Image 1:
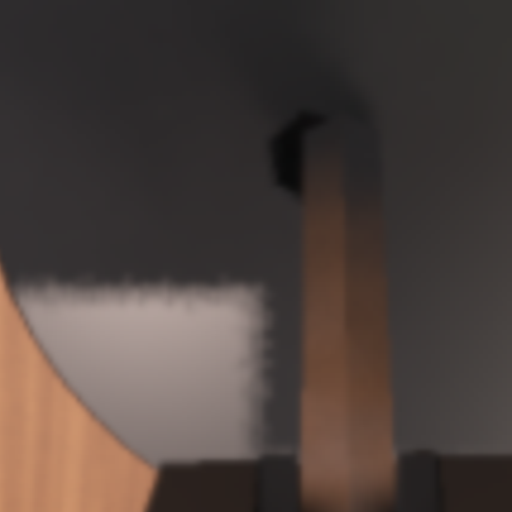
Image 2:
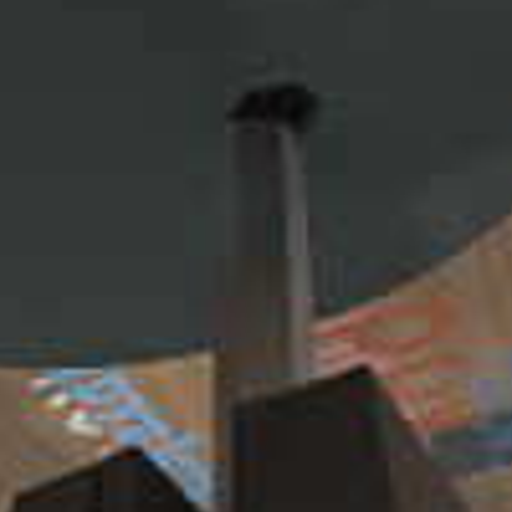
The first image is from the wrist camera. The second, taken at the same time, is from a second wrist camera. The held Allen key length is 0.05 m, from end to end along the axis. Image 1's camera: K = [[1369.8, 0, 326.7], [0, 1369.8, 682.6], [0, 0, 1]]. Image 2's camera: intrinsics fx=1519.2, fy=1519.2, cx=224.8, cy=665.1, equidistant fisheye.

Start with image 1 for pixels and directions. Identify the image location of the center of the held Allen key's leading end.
[342, 147]
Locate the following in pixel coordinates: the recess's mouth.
[311, 160]
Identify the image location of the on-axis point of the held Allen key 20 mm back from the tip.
[346, 355]
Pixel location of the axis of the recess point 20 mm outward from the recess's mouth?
[295, 281]
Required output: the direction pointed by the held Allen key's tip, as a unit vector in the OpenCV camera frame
[-0.01, -0.85, 0.52]
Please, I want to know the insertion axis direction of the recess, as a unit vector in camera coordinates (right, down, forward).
[0.04, -0.65, 0.76]
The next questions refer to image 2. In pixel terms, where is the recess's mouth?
[275, 114]
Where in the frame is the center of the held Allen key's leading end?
[257, 146]
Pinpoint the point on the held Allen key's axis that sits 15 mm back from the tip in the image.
[262, 299]
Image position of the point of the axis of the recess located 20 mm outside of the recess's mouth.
[341, 368]
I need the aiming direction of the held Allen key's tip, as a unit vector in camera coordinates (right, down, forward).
[-0.01, -0.85, 0.52]
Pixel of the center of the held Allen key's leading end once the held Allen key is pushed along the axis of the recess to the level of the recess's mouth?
[254, 136]
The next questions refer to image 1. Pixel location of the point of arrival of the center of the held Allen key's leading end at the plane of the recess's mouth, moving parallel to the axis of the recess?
[342, 142]
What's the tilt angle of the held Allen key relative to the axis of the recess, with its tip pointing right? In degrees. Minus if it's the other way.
-4.4
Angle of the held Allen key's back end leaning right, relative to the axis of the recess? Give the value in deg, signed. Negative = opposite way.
4.4
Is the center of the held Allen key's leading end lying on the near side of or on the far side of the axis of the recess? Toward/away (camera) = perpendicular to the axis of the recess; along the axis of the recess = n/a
near side
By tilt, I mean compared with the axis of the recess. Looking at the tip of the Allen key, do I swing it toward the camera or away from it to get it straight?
Away
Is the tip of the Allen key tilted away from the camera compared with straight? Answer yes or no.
no
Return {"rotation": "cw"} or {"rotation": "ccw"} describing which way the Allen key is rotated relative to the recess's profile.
{"rotation": "cw"}
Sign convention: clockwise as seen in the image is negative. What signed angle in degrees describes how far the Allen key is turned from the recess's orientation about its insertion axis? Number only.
-5.9
